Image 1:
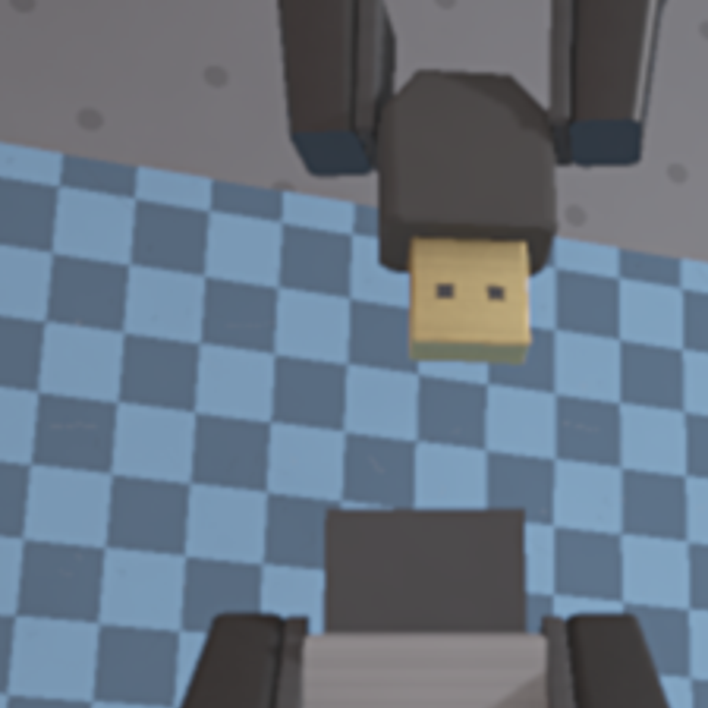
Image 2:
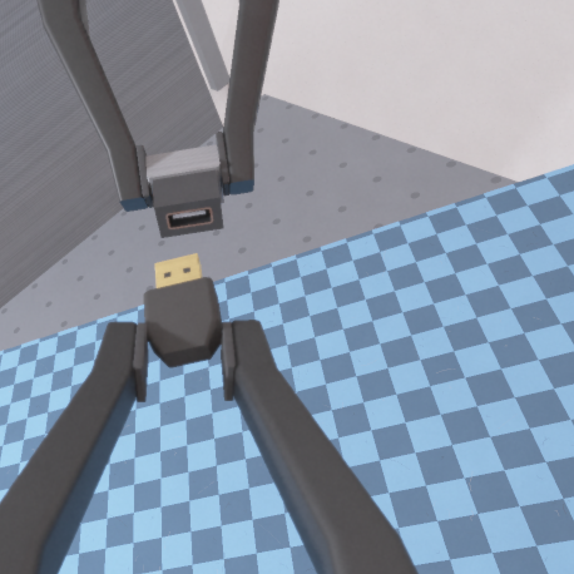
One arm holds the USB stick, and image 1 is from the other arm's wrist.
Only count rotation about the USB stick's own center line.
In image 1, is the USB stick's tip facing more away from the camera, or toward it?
Toward
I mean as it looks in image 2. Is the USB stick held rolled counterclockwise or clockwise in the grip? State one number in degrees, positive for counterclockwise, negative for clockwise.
13.5
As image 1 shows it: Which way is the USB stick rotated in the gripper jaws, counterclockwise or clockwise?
Clockwise
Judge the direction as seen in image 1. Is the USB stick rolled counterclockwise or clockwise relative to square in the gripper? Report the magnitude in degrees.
Clockwise, 13.5°
